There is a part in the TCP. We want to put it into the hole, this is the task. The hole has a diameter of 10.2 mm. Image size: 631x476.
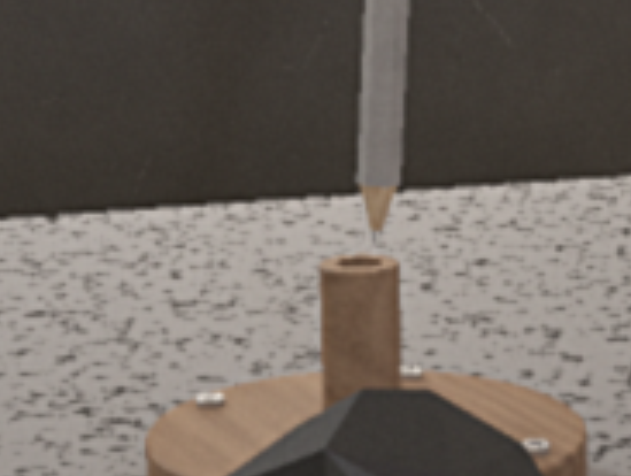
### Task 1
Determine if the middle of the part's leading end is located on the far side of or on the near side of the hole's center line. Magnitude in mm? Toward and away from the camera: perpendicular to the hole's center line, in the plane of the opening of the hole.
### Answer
Hard to tell from this view: probably between 12.0 mm to the near side and 2.0 mm to the far side. I'd look again from closer, or from another side.
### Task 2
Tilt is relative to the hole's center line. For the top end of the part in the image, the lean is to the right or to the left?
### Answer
right
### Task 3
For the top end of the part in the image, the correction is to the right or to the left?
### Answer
left
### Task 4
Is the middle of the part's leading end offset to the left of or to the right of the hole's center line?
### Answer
Right
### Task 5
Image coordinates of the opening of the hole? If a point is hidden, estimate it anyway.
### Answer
(359, 262)
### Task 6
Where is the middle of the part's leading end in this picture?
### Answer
(375, 245)
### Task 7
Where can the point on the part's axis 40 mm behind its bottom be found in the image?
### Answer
(384, 58)
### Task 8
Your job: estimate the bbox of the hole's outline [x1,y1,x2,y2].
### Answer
[335, 257, 383, 267]
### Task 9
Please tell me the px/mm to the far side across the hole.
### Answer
1.0
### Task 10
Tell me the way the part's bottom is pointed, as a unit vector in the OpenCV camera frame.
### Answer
[-0.04, 0.99, 0.16]
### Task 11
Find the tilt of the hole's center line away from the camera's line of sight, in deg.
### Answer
77°
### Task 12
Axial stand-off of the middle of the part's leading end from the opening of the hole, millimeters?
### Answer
4.5 mm
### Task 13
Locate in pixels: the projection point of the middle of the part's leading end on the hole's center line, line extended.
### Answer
(359, 242)
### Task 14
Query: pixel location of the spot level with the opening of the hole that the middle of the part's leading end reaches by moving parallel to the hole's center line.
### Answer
(376, 266)
